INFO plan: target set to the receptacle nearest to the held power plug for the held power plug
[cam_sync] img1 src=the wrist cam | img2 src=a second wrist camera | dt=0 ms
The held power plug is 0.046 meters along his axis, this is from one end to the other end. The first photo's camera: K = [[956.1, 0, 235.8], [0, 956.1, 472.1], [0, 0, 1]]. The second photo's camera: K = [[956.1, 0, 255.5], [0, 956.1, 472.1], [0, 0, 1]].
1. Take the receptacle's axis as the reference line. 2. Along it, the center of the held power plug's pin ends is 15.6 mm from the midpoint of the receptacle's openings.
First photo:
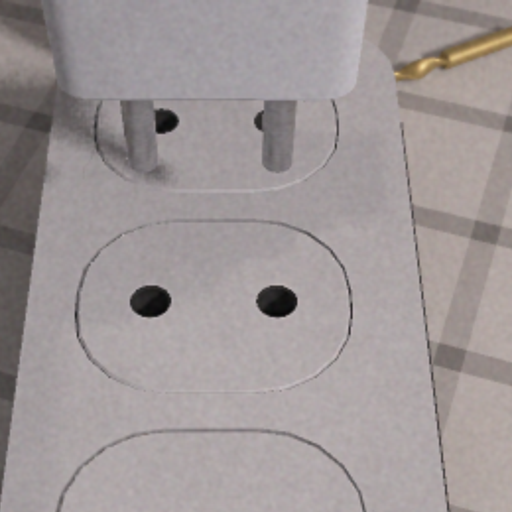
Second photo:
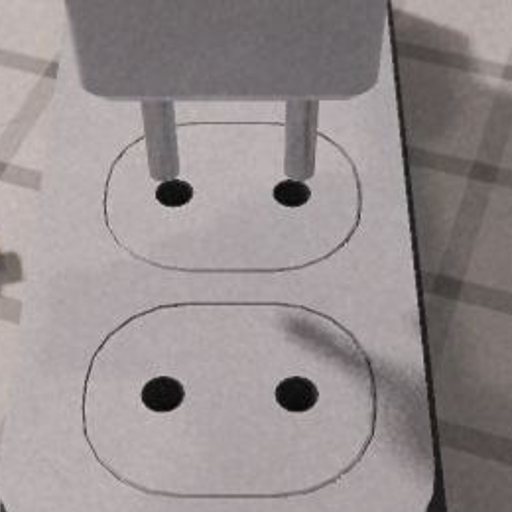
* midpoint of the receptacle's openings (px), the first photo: [213, 301]
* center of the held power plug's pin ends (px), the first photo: [210, 163]
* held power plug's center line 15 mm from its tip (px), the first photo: [207, 77]
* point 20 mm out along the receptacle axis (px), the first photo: [210, 203]
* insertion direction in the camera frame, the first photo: [0.00, 0.49, 0.87]
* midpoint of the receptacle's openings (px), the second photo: [233, 193]
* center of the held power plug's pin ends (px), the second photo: [231, 173]
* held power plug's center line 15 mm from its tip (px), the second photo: [229, 80]
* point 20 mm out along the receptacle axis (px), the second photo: [230, 89]
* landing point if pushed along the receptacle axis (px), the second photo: [234, 250]
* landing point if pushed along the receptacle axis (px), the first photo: [212, 240]

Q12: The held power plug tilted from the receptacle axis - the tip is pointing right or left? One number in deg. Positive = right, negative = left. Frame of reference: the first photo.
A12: 0

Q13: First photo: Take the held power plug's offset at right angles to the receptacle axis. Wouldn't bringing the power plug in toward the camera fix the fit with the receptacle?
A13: Yes

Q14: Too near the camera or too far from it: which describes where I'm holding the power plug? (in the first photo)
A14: Too far from it.

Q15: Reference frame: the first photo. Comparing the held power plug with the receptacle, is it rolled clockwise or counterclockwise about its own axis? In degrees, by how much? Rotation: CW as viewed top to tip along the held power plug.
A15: 0°
